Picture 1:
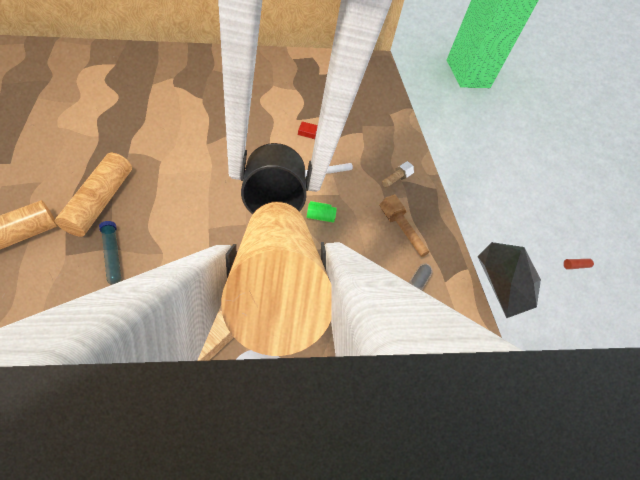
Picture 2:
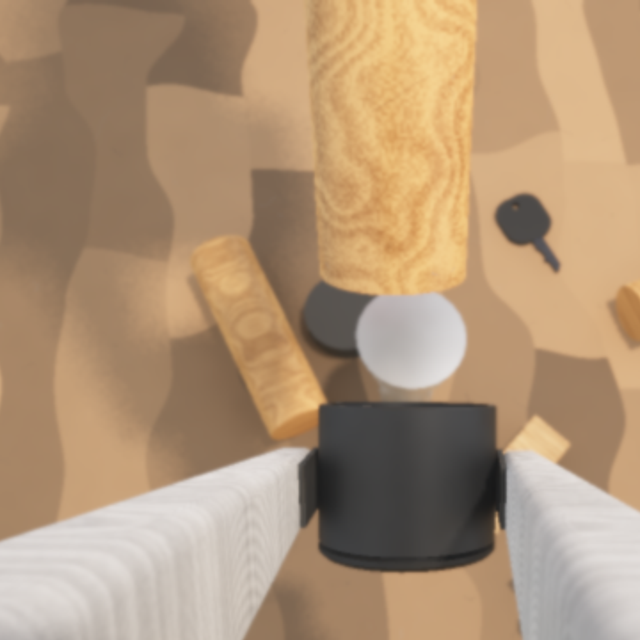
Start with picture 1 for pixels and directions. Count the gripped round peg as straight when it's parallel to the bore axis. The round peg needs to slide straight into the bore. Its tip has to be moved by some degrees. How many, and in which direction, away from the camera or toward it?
25 degrees, toward the camera.
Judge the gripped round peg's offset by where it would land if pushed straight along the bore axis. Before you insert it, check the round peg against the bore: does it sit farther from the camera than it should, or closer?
Farther
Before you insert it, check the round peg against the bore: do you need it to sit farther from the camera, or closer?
Closer
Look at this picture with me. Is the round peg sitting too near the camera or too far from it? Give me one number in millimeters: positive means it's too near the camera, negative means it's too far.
-4.7 mm
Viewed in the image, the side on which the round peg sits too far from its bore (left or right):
Right
